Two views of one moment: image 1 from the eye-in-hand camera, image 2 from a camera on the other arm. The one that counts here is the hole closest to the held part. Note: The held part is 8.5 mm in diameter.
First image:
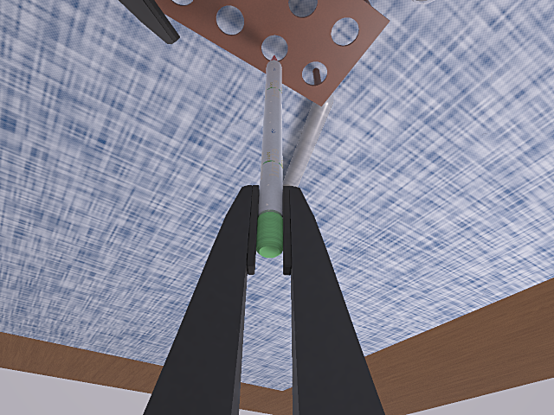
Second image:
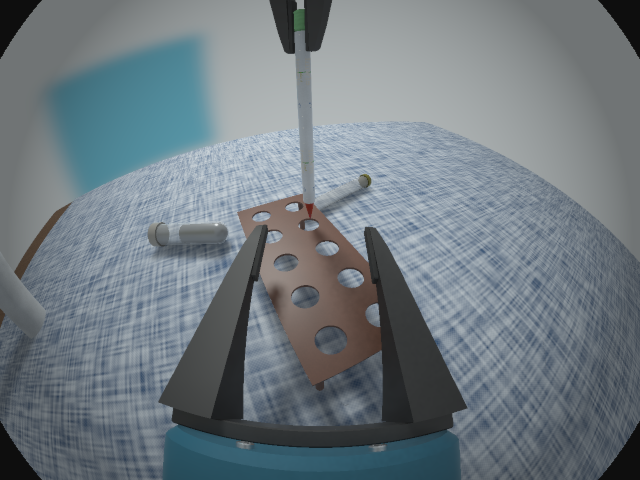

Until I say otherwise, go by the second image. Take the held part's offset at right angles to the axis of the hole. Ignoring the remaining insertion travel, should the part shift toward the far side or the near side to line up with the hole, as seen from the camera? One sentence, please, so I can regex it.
It should shift toward the near side.
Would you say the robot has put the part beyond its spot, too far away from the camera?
Yes
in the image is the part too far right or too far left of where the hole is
too far right
